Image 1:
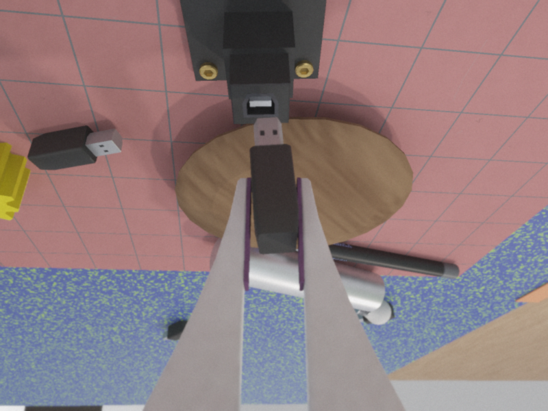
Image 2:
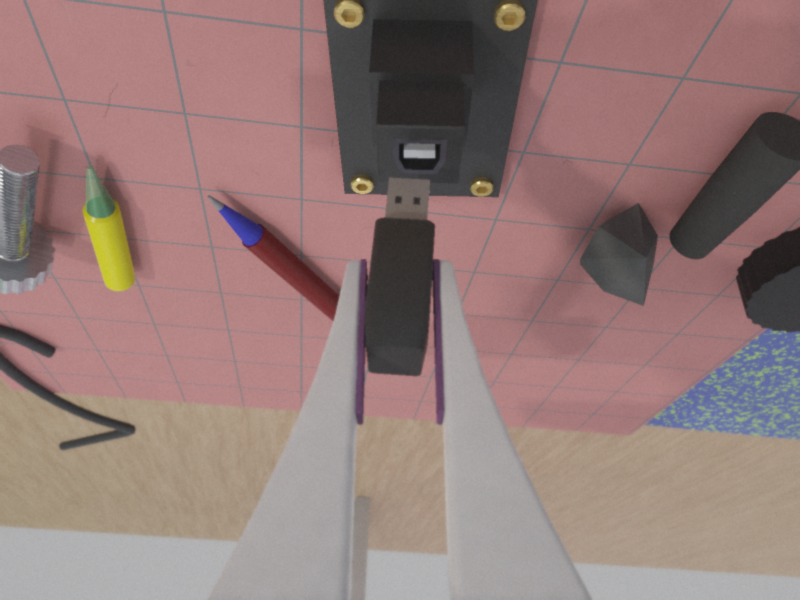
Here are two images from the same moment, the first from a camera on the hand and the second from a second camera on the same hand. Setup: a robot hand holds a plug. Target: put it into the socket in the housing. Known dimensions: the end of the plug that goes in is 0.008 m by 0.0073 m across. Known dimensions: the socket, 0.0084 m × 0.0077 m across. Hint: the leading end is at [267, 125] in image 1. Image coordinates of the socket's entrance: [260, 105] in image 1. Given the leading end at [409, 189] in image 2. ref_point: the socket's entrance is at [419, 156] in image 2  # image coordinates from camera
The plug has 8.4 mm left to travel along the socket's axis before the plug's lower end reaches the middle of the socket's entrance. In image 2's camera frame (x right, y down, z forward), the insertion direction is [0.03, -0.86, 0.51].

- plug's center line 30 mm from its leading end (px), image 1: [275, 215]
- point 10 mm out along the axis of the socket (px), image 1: [261, 131]
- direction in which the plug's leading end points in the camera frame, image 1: [-0.07, -0.85, 0.52]
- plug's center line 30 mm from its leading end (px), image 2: [398, 320]
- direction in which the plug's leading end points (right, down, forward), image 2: [0.07, -0.86, 0.51]
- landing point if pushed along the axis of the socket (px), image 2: [410, 158]
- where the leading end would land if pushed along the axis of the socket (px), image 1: [266, 104]
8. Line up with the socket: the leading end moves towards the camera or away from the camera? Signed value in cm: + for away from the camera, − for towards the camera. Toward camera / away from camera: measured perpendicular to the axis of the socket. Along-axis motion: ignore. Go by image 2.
-0.05
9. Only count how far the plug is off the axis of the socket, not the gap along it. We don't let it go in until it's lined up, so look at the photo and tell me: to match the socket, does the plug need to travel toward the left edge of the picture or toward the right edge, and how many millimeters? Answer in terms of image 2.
Toward the right edge, 1.9 mm
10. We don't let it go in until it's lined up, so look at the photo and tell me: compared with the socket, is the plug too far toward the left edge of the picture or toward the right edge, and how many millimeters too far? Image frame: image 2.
Toward the left edge, 1.9 mm
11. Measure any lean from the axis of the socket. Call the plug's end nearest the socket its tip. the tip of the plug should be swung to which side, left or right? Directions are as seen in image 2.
left
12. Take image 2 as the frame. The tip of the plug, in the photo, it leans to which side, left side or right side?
right
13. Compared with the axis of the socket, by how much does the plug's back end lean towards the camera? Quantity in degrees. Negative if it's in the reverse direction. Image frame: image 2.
-0.2
